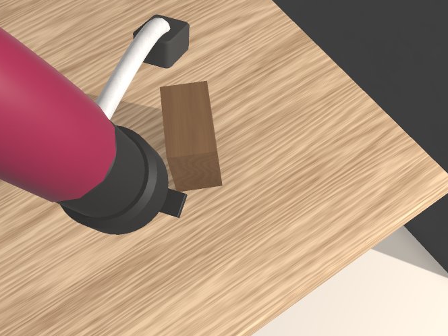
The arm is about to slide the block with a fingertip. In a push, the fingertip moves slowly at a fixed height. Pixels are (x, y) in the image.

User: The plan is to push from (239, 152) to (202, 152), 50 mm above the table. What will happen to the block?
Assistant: It slides, and turns clockwise by about 25° (seen from above).

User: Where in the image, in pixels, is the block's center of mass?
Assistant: (191, 137)
